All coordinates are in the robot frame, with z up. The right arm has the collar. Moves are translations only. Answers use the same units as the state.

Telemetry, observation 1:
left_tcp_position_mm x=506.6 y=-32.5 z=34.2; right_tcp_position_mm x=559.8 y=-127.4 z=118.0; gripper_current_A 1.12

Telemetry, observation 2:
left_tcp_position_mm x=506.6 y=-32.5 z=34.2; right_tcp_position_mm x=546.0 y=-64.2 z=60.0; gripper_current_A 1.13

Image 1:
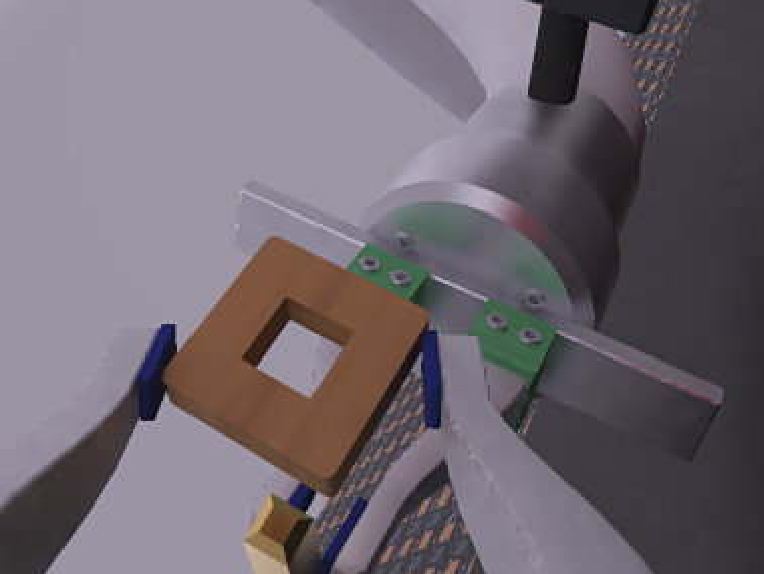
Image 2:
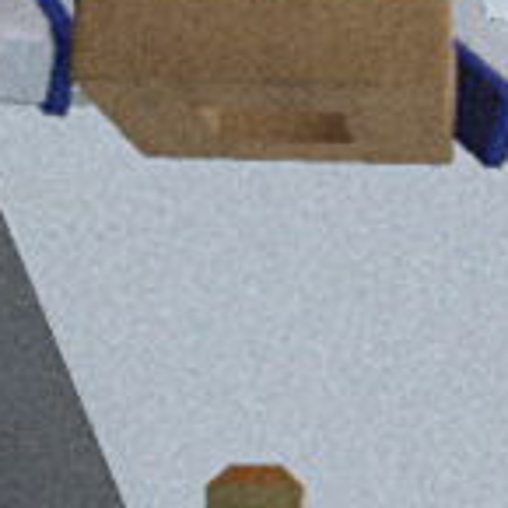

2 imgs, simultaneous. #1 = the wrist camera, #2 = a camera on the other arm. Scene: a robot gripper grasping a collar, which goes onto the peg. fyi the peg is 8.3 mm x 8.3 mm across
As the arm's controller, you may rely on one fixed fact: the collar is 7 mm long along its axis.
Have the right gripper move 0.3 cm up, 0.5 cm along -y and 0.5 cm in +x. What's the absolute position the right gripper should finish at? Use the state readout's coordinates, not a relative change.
x=551.0 y=-69.2 z=63.0
